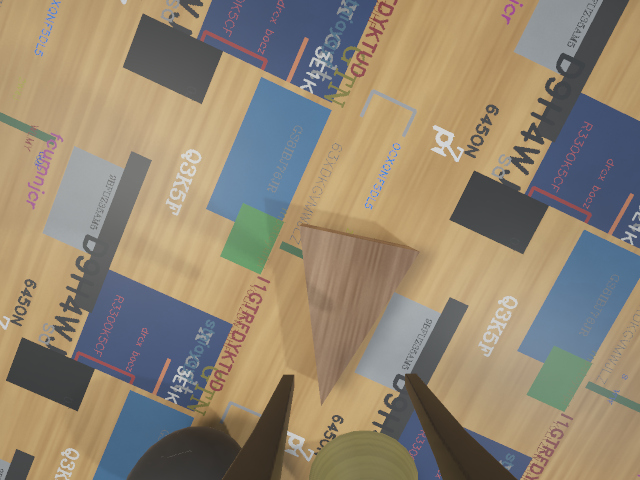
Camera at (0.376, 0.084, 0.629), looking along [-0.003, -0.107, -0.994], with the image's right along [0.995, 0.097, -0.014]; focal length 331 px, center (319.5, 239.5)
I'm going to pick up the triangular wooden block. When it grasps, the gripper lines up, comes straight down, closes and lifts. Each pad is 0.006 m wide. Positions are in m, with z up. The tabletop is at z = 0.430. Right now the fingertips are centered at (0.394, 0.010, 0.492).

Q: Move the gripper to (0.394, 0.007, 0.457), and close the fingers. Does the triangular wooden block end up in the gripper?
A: No

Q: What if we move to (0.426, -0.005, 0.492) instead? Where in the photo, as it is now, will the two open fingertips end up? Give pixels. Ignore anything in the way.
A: (362, 418) and (471, 418)
